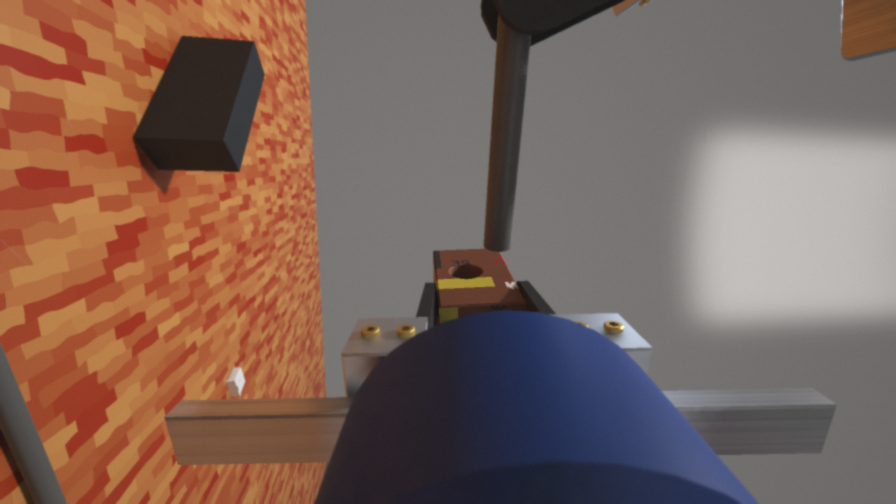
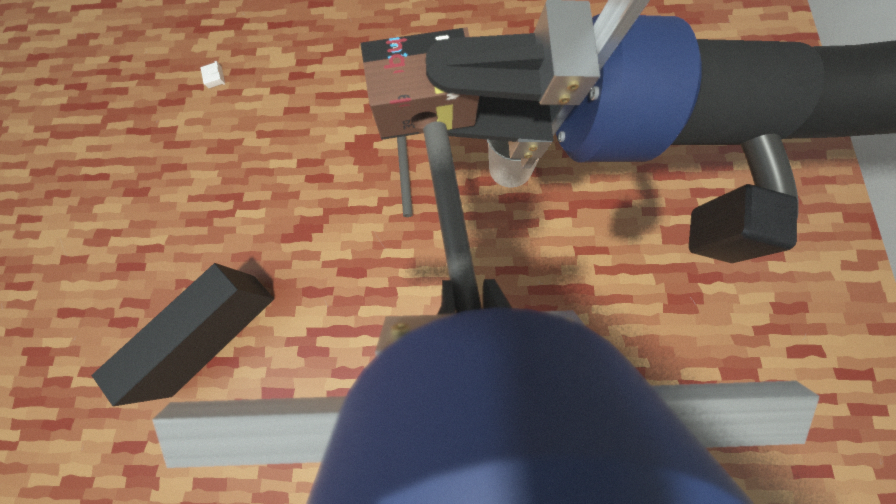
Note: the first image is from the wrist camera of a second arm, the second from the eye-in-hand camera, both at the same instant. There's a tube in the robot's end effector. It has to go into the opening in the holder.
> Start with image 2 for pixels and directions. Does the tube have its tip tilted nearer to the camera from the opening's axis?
No

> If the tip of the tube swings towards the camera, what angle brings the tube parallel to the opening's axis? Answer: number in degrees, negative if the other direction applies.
+2

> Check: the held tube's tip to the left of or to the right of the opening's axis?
Right

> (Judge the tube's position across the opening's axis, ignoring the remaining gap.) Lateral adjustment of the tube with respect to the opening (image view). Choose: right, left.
Left

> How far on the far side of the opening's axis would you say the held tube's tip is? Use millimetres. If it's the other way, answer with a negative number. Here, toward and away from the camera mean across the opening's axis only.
-10.3

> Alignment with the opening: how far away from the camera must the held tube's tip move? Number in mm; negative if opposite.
+10.3

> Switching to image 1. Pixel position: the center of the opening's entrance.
[465, 271]

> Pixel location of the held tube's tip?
[496, 246]

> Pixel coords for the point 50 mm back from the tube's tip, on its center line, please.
[509, 91]

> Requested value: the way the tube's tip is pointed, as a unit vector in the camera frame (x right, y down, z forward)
[-0.02, 0.92, 0.40]

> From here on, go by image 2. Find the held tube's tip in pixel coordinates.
[434, 128]

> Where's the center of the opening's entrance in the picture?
[424, 120]

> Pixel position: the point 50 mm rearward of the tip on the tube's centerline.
[457, 247]

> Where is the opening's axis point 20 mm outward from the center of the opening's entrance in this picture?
[432, 162]

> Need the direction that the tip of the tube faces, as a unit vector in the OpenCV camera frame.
[-0.17, -0.96, 0.23]

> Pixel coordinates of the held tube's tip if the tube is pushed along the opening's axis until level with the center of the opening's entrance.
[430, 105]

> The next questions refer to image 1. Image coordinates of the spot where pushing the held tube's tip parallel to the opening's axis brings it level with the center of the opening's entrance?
[495, 273]
